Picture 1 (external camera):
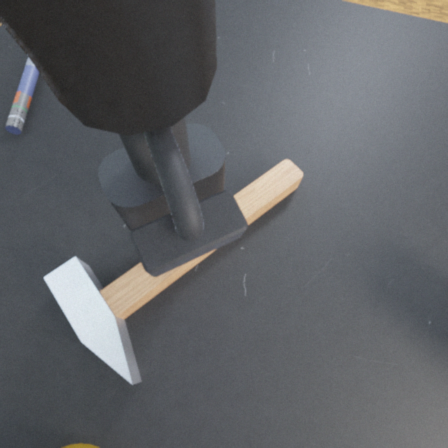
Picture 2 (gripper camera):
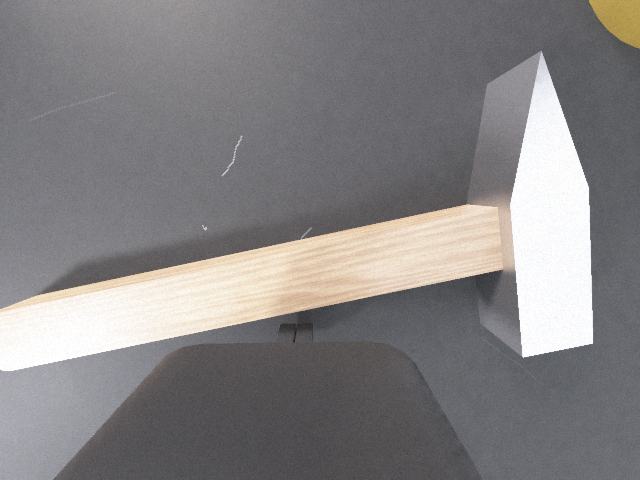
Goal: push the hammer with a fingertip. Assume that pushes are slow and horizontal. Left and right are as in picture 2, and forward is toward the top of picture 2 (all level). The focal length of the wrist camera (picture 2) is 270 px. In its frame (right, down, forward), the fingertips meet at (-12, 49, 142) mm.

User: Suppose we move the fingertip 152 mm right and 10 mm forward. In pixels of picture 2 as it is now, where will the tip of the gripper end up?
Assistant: (584, 314)

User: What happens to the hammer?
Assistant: It slides, and turns counterclockwise by about 30° (seen from above).

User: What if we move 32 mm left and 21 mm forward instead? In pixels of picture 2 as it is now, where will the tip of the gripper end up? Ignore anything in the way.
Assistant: (233, 295)

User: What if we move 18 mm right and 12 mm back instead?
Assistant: (332, 355)
